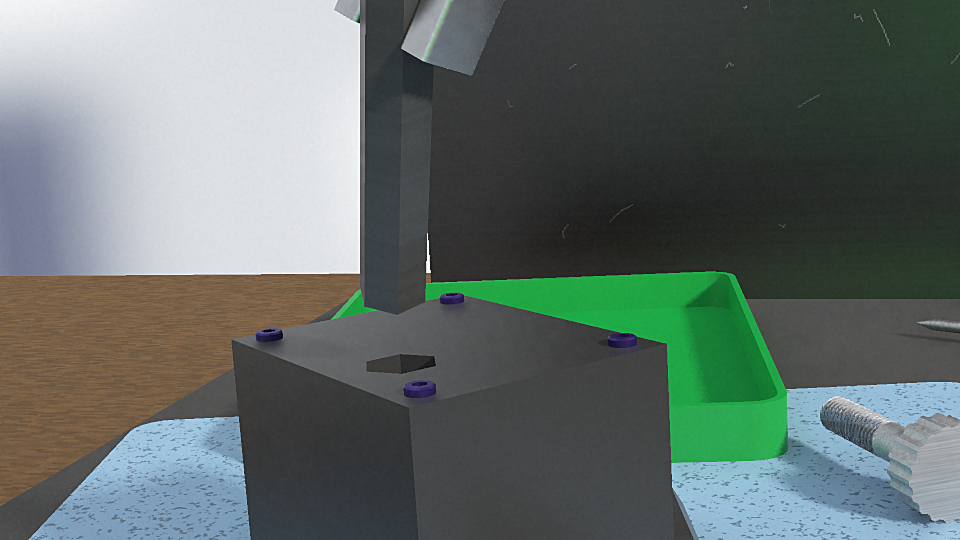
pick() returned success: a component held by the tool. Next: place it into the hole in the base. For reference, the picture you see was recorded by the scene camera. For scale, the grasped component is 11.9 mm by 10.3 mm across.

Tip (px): [392, 293]
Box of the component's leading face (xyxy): [360, 274, 424, 313]
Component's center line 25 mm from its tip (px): [394, 166]
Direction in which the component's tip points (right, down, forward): [-0.05, 0.82, 0.57]
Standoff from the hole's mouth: 13.1 mm
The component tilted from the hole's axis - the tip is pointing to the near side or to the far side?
Far side
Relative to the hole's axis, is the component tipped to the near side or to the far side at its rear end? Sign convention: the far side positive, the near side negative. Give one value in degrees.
-25
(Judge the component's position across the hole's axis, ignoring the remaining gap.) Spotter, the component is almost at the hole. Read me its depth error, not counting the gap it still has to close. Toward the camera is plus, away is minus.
+3.3 mm
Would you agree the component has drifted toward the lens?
Yes
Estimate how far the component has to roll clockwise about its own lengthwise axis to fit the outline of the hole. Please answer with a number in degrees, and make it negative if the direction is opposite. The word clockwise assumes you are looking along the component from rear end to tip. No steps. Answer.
6
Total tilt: 25°
